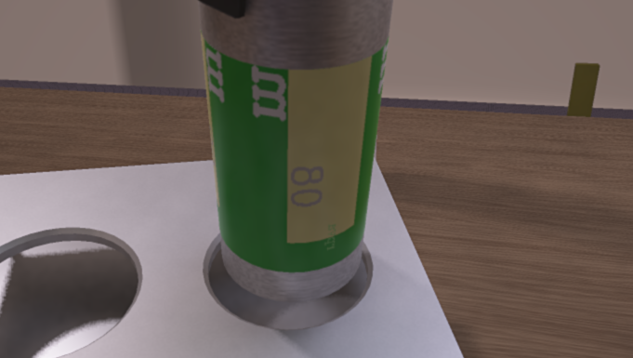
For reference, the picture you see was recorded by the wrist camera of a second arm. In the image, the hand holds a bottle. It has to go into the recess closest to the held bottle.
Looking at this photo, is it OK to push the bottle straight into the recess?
Yes. It's lined up and straight, so guide it straight in.
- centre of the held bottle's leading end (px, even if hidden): [292, 253]
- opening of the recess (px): [288, 262]
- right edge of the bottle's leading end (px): [355, 253]
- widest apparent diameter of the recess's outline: 160 px
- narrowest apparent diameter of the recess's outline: 114 px
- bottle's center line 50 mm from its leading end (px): [293, 136]
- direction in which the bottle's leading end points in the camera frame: [-0.05, 0.75, 0.66]
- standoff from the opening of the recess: 6 mm
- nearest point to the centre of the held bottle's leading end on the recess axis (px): [288, 250]
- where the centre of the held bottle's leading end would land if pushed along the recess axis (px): [291, 265]
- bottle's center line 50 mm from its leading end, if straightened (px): [294, 136]
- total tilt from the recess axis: 0 degrees
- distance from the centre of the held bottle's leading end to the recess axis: 2 mm
